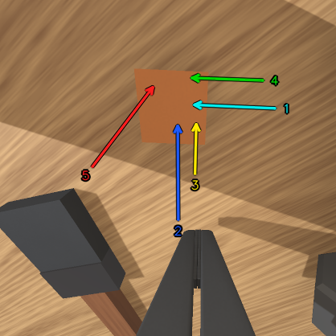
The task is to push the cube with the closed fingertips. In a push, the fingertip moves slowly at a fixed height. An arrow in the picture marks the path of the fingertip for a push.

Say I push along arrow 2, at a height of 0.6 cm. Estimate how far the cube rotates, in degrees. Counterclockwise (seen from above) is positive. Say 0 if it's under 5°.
0
